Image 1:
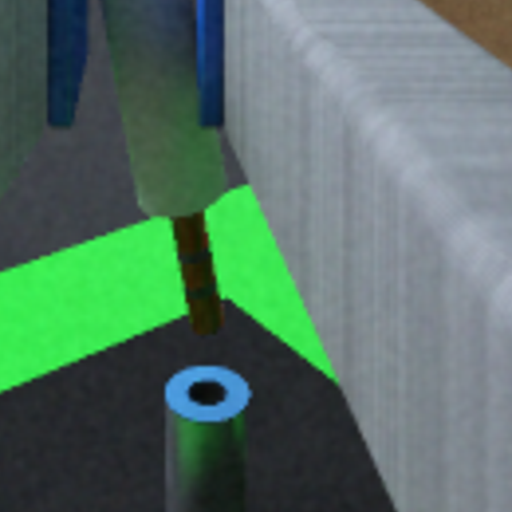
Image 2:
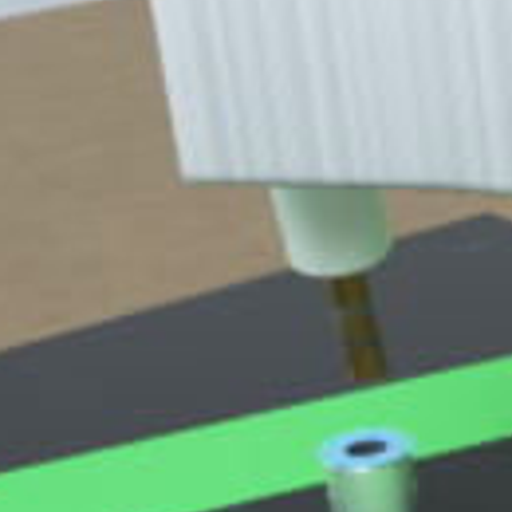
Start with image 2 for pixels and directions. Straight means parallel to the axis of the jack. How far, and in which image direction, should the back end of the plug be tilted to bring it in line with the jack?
4° to the right
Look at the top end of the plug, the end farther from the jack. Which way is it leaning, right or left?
Left
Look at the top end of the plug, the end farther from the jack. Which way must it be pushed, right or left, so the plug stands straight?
Right
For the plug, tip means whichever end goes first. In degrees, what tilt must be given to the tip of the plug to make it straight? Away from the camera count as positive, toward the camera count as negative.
-10°
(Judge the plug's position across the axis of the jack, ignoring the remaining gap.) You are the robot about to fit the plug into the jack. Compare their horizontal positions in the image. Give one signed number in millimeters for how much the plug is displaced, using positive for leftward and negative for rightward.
-1 mm
